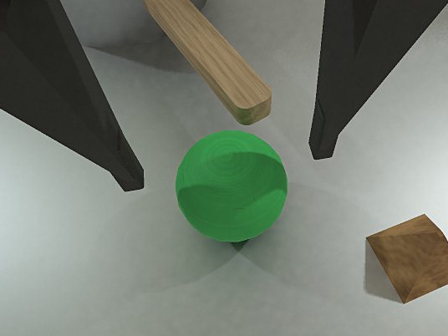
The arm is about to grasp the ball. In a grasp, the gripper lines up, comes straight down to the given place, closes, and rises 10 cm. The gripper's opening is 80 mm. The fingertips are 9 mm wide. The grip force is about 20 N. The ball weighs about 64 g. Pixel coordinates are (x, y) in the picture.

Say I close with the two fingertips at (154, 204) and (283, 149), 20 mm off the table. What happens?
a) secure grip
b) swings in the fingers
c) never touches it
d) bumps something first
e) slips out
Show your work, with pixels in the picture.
Way in: clear.
The fingers overlap it by 37 mm from their tips.
Width at the pads: 55 mm
Once gripped, the pads press on it about 15° from head-on.
Weight: about 64 g
Center of mass: (232, 186), 14 mm horizontally from the middle of where it's gripped
The pads can hold that.
Answer: a
